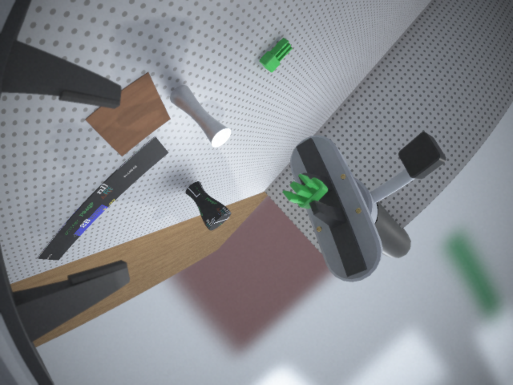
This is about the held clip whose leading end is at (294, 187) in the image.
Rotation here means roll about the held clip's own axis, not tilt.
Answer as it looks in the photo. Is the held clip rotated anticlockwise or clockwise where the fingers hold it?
Anticlockwise

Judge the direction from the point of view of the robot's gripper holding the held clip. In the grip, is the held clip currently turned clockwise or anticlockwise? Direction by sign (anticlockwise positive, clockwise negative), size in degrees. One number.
-17.8

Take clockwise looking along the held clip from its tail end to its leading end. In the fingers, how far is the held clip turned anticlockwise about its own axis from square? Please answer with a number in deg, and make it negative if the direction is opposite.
-17.8
